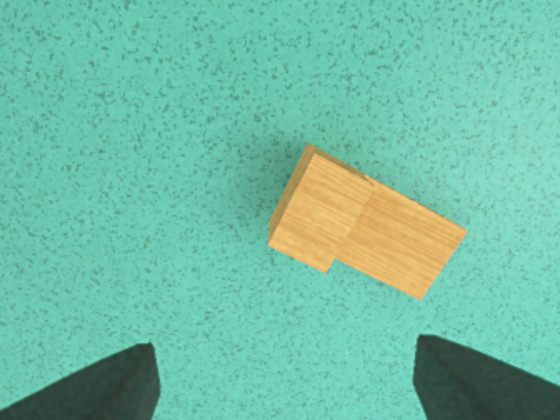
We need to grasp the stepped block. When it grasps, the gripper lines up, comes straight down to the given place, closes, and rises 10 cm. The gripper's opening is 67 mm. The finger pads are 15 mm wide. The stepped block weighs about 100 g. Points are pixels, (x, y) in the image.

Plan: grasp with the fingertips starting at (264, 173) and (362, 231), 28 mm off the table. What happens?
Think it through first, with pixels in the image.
Way in: clear.
The fingers overlap it by 28 mm from their tips.
Width at the pads: 36 mm
Once gripped, the pads press on it head-on.
Weight: about 100 g
Center of mass: (346, 217), 21 mm horizontally from the middle of where it's gripped
The pads can hold that.
Answer: It's held firmly, and lifts cleanly.
